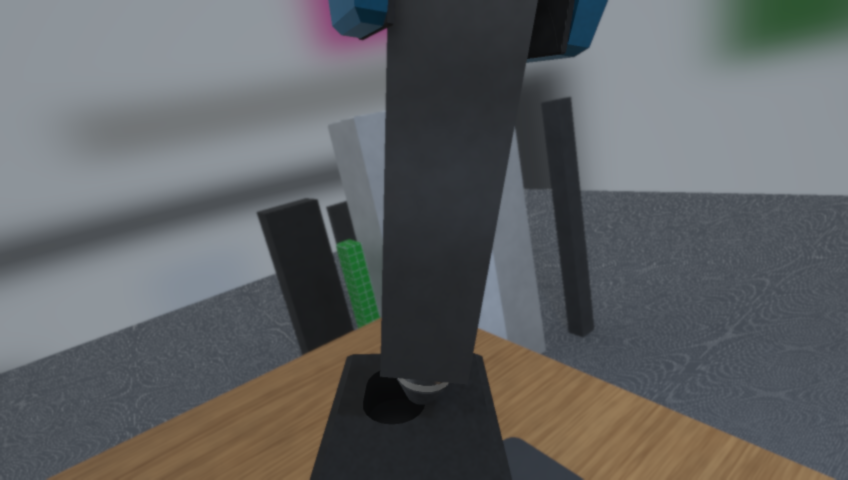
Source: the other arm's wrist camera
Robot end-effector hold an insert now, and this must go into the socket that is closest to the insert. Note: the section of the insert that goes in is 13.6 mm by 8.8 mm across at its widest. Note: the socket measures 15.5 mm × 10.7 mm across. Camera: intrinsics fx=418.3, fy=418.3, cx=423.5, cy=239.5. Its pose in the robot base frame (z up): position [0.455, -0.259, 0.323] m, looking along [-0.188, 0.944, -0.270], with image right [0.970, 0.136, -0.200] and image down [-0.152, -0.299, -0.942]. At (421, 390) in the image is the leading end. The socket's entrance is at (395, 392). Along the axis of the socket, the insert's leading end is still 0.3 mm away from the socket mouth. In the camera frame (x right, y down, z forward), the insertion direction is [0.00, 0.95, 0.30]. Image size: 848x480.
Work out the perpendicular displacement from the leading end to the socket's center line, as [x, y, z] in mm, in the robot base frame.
[-4.5, -0.8, 0.9]
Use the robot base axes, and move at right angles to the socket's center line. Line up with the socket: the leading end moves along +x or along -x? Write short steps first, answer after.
Move right ≈ -4.7 mm, along [0.96, 0.18, -0.19]
Move to the far side ≈ 0.0 mm, along [-0.18, 0.98, 0.04]
x: -4.7 × 0.96 + 0.0 × -0.18 = -4.5 mm
Final answer: -x
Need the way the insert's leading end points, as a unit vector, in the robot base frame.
[-0.28, -0.02, -0.96]
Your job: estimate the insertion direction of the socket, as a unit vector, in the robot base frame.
[-0.20, 0.00, -0.98]
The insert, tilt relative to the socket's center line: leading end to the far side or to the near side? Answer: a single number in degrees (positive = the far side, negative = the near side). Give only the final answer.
0
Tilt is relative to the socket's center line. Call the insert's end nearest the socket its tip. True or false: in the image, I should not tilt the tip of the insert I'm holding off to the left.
True
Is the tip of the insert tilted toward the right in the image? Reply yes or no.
no
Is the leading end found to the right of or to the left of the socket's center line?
right
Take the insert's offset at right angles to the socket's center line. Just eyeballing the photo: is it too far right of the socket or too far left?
It's too far right.
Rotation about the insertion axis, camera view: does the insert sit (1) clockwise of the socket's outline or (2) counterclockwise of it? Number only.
1
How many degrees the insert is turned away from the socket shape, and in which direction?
2° clockwise
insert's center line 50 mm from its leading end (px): (450, 91)
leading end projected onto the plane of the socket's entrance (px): (421, 392)
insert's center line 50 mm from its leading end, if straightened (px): (419, 90)
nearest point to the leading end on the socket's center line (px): (395, 391)
